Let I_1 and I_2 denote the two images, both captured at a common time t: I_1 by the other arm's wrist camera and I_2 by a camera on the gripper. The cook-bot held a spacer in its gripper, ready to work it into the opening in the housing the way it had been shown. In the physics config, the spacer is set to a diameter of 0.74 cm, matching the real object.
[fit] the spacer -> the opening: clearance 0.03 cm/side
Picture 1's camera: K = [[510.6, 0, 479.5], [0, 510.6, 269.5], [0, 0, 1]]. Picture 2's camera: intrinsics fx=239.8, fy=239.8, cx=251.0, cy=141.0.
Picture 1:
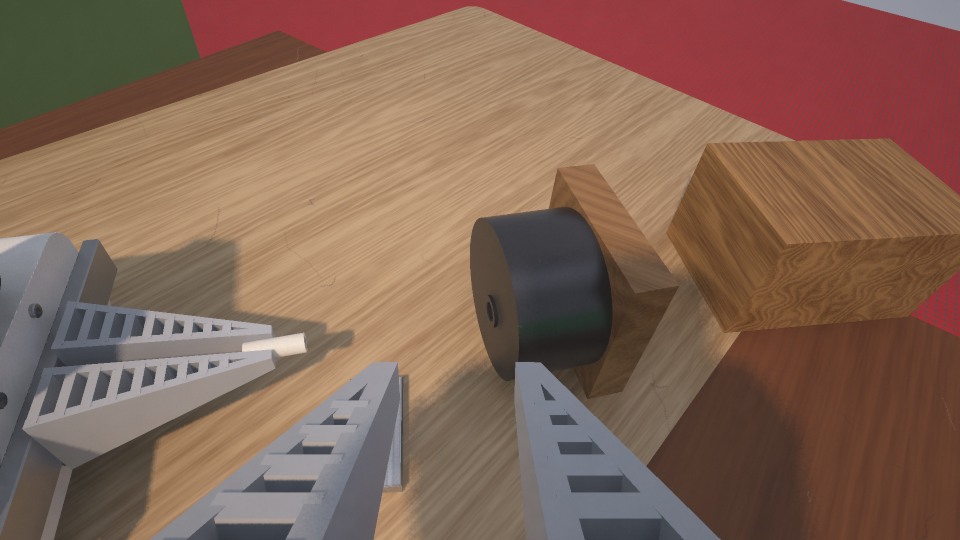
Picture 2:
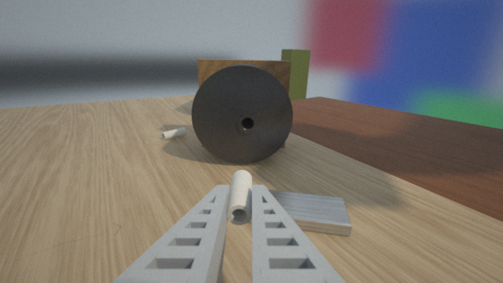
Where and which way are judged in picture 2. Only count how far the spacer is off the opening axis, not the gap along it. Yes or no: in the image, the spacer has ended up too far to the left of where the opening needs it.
Yes
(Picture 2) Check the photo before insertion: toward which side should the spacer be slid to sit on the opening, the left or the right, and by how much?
The right, 1.1 mm
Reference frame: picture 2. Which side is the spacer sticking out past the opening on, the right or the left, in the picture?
left
